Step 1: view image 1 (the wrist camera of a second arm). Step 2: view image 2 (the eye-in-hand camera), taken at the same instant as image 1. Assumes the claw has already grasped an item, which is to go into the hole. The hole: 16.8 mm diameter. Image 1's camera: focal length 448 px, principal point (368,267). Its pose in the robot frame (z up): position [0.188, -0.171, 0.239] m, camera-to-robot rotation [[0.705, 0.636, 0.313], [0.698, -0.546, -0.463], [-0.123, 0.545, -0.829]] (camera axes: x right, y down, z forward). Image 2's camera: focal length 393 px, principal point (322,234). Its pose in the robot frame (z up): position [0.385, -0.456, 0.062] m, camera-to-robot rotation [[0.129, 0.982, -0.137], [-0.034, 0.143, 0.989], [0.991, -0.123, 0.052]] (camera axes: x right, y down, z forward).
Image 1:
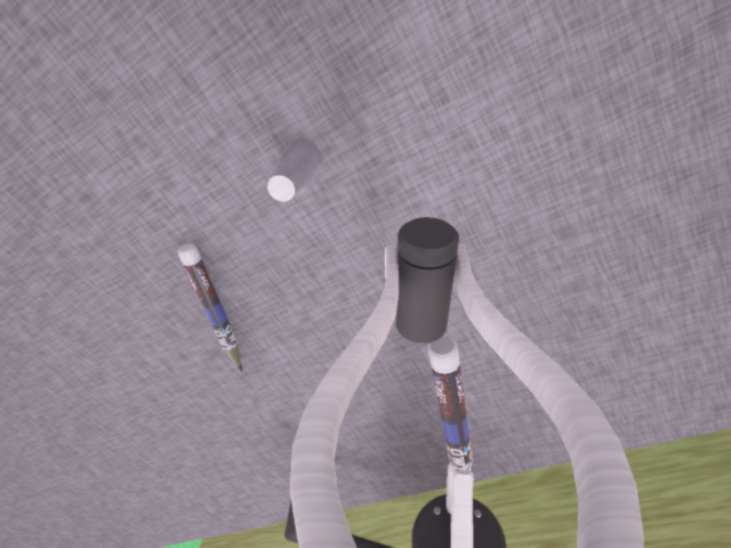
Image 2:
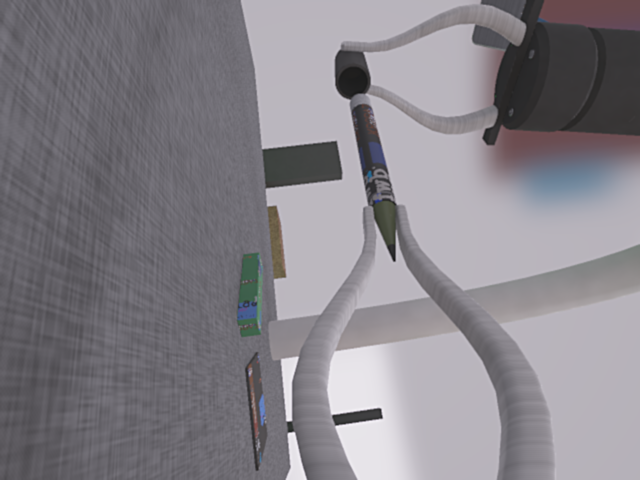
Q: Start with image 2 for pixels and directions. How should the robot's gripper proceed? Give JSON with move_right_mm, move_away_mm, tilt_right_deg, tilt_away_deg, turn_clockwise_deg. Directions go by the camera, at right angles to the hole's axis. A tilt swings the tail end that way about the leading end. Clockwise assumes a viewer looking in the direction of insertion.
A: {"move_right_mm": -1.9, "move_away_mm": -9.4, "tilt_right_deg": -1, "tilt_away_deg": -12, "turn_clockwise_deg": 0}
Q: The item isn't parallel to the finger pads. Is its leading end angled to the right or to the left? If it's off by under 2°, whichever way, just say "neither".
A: Left
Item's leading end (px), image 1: (442,345)
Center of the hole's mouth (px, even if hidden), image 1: (421,323)
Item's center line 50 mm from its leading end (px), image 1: (454,419)
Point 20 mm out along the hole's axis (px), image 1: (418,355)
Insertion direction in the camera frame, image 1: [-0.02, -0.76, -0.65]
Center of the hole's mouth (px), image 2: (353,82)
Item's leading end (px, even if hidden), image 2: (359,102)
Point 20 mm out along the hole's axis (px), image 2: (354,93)
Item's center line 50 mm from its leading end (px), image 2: (371,157)
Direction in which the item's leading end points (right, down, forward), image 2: [-0.05, -0.74, 0.67]
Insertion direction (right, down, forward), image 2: [0.02, -0.61, 0.80]
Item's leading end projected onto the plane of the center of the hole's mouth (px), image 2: (359,97)
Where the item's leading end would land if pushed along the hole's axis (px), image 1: (444,331)
